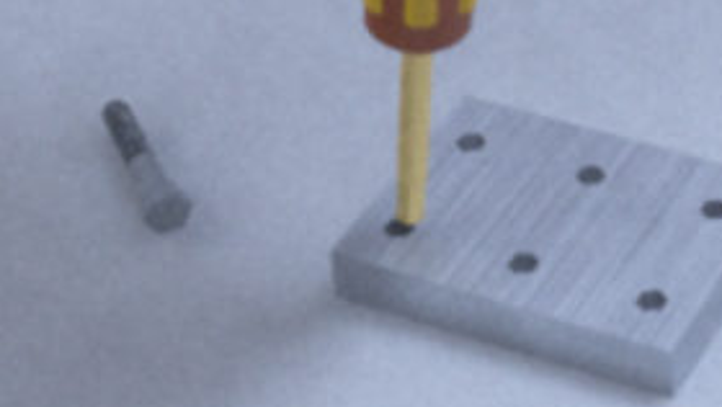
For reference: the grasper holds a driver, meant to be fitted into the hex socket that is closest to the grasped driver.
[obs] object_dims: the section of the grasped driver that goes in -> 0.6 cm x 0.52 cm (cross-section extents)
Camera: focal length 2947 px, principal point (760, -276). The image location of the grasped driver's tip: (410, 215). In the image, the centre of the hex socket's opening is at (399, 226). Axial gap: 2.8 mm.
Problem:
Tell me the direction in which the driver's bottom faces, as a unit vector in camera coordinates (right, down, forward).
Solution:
[-0.10, 0.82, 0.56]

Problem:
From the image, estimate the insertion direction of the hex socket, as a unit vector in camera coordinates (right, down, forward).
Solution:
[0.03, 0.86, 0.51]

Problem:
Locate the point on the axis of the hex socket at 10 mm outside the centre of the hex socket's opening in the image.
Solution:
(394, 186)

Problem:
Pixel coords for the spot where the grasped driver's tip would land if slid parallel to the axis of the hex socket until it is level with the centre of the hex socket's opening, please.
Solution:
(411, 226)

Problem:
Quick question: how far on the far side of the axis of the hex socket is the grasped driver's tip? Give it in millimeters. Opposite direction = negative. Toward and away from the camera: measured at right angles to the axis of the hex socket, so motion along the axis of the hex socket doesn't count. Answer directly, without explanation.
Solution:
-0.5

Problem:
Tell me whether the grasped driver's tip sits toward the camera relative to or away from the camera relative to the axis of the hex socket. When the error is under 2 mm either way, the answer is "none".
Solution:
none

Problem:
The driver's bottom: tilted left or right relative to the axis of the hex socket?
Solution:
left

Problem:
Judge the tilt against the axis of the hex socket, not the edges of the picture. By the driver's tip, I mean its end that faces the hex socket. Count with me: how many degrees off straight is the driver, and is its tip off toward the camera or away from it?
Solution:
4.6 degrees, away from the camera.

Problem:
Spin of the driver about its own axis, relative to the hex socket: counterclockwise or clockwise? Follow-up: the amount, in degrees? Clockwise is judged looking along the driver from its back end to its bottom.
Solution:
Unclear from this view: probably between 9.0 degrees counterclockwise and 40.0 degrees counterclockwise. A closer look or another angle would help.

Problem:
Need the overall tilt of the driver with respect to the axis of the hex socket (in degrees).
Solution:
8.2 degrees
